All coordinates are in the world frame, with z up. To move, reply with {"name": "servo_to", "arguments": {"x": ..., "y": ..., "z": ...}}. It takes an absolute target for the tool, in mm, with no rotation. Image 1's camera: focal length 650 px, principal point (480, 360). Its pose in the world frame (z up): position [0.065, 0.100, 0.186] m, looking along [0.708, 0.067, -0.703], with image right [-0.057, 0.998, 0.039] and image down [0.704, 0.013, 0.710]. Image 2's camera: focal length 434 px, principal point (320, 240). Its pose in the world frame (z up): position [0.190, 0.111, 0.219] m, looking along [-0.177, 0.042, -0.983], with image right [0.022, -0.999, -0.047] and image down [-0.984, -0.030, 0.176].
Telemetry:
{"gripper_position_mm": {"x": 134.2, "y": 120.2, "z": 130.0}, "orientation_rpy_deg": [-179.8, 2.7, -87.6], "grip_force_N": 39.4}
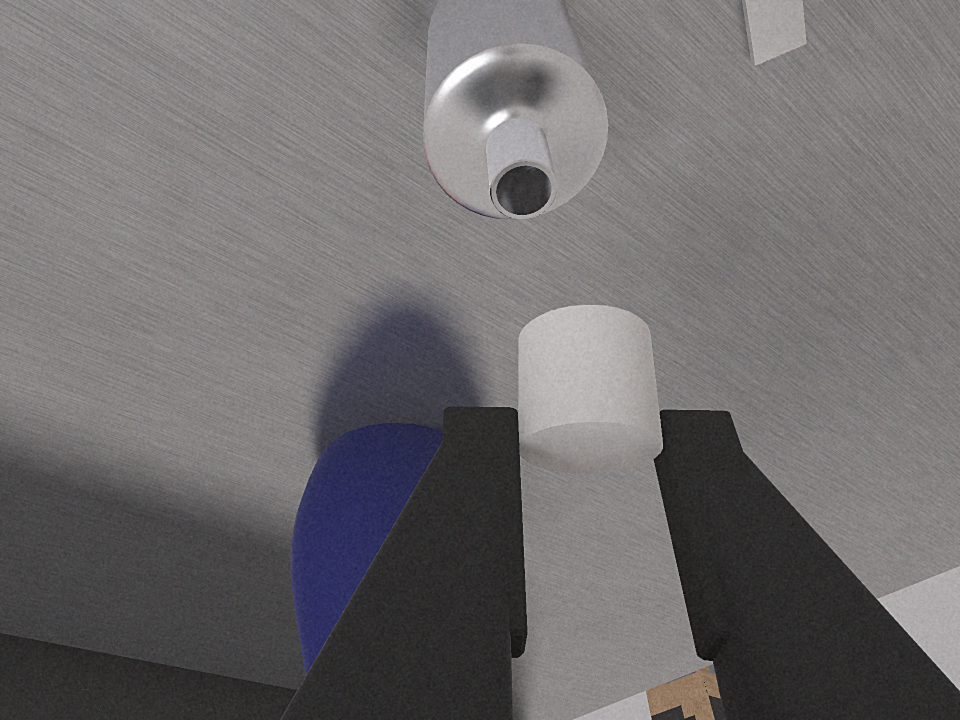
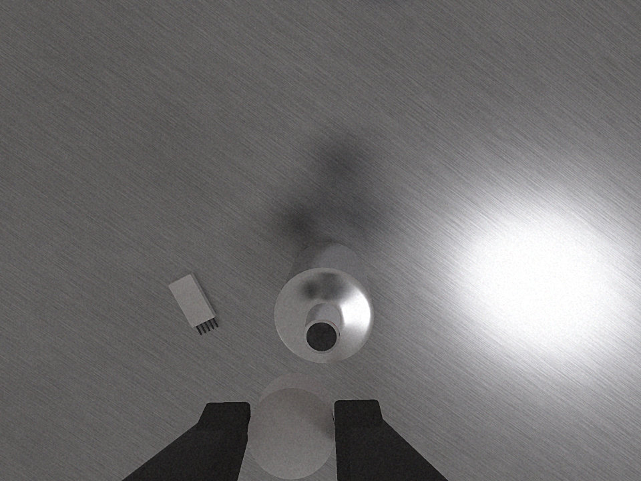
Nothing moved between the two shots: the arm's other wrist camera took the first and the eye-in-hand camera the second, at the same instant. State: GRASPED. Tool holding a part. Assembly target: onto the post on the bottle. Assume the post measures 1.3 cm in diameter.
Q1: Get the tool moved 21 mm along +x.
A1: {"name": "servo_to", "arguments": {"x": 155.2, "y": 120.2, "z": 130.0}}
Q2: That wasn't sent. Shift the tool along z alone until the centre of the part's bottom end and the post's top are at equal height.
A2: {"name": "servo_to", "arguments": {"x": 134.2, "y": 120.2, "z": 86.8}}
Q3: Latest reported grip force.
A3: 39.4 N
